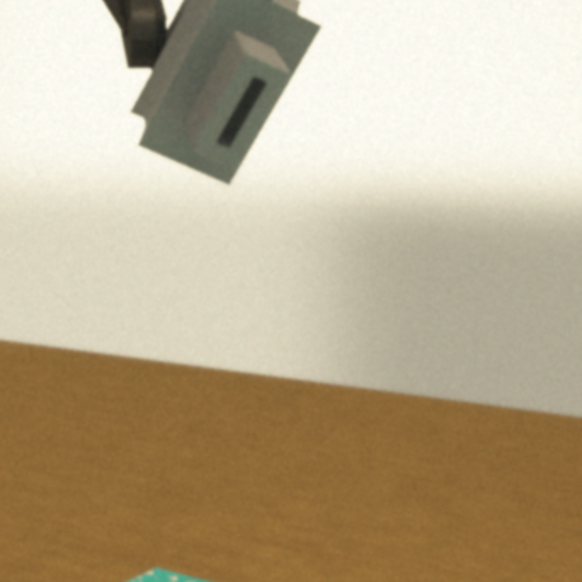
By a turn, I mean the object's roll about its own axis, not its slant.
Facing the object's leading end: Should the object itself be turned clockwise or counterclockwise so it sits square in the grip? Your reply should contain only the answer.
counterclockwise
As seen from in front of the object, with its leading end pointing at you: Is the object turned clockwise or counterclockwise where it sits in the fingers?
clockwise
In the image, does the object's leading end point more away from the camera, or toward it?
toward
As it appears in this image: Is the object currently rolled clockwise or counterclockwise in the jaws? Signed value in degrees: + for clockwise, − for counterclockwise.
+24
